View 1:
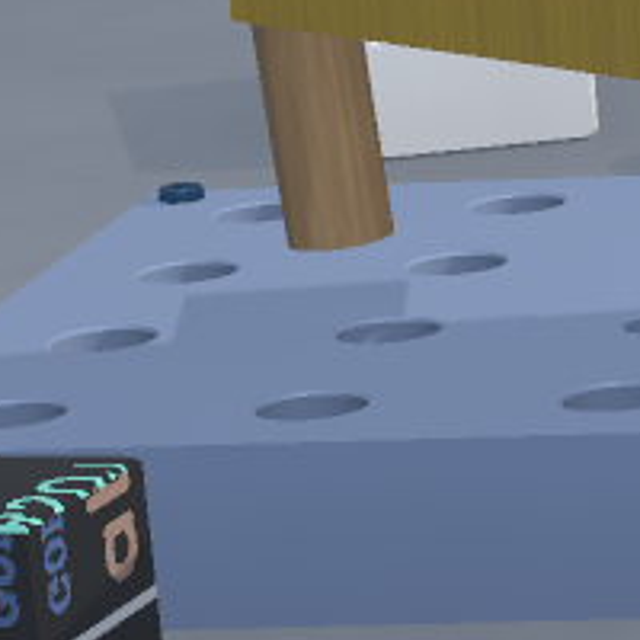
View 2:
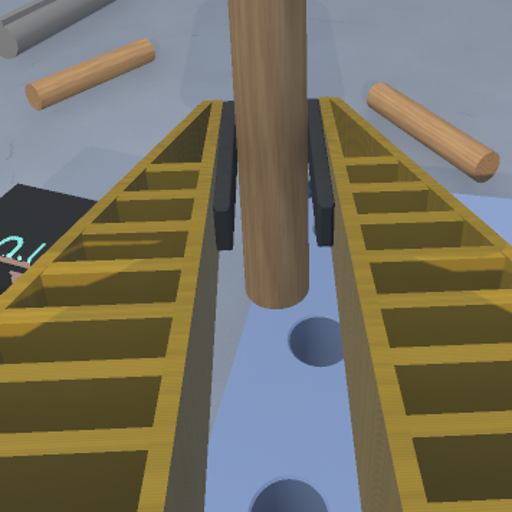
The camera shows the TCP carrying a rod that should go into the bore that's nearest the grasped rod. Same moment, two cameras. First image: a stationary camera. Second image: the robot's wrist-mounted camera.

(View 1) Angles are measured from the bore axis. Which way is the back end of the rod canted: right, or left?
It's canted left.
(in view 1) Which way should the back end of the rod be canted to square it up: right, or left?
It should be canted right.
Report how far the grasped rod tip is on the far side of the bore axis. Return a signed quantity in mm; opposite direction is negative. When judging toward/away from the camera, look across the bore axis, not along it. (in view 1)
-8
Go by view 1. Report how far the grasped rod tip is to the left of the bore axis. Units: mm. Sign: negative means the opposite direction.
-5
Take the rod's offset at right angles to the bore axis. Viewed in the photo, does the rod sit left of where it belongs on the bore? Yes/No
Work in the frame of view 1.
No
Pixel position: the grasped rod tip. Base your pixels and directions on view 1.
(341, 237)
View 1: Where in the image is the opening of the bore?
(311, 405)
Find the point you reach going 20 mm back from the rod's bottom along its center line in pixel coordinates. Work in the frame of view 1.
(310, 53)
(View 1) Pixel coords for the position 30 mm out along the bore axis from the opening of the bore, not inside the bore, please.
(283, 134)
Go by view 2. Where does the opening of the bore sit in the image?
(319, 339)
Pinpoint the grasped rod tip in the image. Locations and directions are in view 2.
(277, 286)
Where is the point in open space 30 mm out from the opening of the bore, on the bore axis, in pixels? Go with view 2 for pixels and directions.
(321, 219)
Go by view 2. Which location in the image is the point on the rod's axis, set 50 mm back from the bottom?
(267, 14)
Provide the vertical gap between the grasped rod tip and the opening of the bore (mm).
20 mm
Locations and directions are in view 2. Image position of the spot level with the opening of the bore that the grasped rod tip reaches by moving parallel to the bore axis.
(279, 364)
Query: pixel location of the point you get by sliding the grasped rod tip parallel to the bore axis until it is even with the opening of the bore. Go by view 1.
(359, 419)
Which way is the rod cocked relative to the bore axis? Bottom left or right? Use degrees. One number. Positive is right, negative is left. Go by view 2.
0.5
